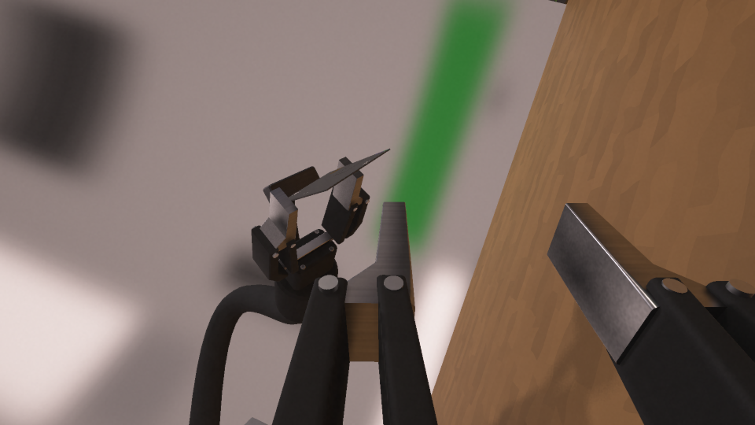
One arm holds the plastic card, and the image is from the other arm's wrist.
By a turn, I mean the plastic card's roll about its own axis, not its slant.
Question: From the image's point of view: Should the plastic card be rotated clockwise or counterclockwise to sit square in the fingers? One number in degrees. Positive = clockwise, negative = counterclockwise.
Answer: 5

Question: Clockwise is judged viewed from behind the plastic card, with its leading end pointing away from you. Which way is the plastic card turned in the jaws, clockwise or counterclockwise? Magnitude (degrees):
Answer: clockwise, 5°

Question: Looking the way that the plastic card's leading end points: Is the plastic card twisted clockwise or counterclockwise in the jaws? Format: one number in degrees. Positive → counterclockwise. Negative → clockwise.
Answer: -5

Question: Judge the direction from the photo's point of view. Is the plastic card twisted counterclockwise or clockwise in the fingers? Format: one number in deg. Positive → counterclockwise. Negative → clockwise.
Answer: 5
